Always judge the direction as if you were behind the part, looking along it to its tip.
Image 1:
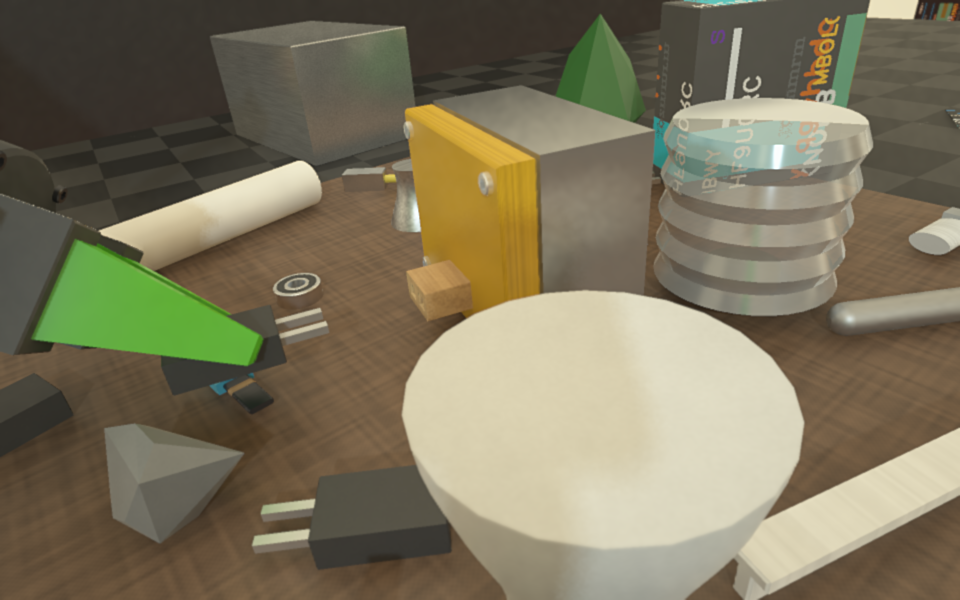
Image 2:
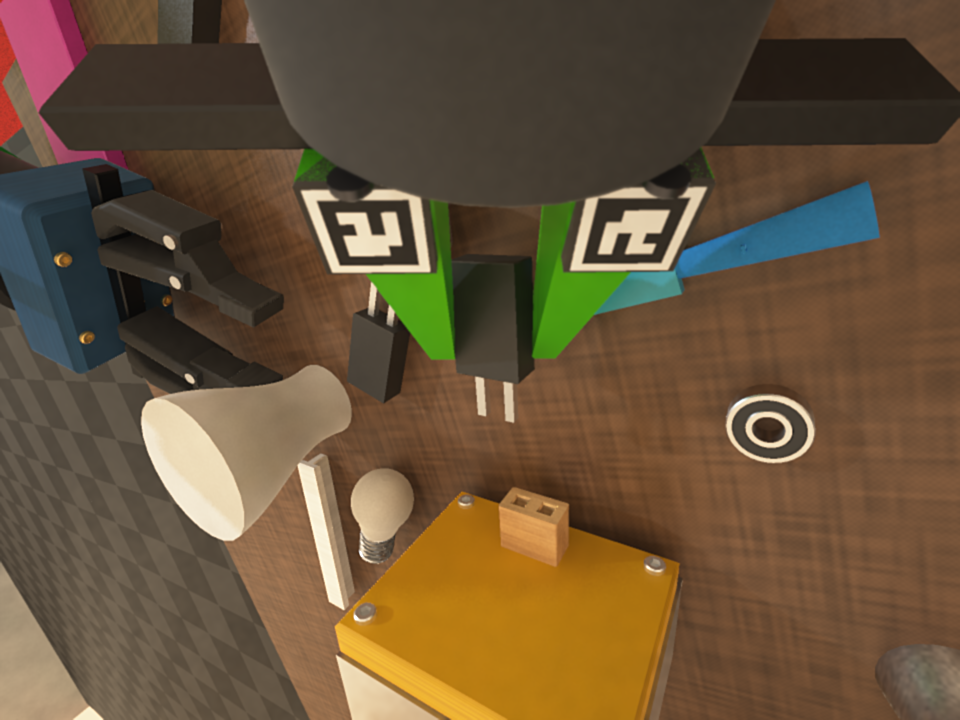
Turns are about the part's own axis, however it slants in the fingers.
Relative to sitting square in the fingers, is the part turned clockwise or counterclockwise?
Clockwise
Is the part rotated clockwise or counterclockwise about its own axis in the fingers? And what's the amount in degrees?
Clockwise, 31°
